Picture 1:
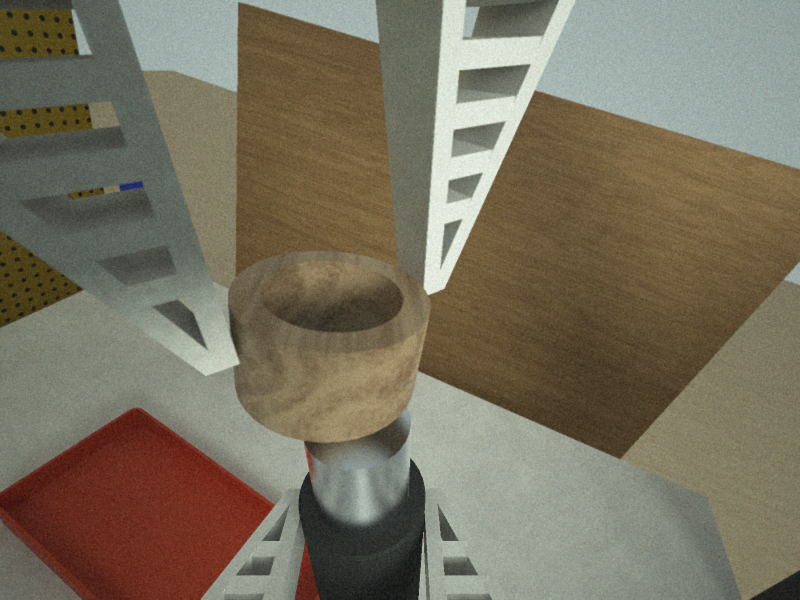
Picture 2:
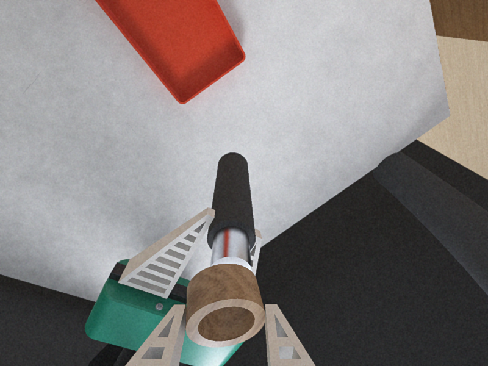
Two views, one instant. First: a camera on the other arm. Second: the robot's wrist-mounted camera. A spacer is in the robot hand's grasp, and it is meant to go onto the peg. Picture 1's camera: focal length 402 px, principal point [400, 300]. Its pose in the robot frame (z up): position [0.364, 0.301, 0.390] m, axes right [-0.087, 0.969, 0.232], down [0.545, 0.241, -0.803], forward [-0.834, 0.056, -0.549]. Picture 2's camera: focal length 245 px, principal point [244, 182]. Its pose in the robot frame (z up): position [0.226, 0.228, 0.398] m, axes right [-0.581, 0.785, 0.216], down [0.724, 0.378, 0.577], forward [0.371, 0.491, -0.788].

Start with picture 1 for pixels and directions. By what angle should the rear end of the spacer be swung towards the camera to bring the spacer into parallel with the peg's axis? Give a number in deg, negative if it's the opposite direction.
+1.4

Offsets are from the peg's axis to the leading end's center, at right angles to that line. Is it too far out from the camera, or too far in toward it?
Too far out from the camera, 2.1 mm.

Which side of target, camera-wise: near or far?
Far.

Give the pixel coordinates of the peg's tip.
[356, 421]

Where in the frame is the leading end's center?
[328, 372]

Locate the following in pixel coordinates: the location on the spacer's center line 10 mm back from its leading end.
[331, 329]

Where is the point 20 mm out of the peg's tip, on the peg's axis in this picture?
[350, 343]

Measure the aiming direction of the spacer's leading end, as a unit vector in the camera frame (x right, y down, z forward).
[-0.14, 0.86, 0.50]

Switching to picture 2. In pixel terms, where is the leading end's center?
[222, 287]

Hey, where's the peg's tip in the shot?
[230, 272]

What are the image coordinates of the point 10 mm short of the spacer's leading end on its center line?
[224, 307]

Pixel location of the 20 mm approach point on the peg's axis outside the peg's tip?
[230, 308]

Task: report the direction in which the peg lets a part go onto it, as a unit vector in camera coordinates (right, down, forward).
[-0.03, -0.48, 0.88]

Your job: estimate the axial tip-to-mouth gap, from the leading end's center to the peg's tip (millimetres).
12.0

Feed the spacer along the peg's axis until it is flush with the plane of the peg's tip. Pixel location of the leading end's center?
[223, 267]

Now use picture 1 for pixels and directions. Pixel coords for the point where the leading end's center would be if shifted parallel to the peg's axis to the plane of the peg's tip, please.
[333, 416]

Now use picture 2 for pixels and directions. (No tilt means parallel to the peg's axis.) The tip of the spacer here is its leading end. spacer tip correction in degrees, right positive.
8.3

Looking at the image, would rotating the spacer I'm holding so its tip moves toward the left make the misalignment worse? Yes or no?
Yes
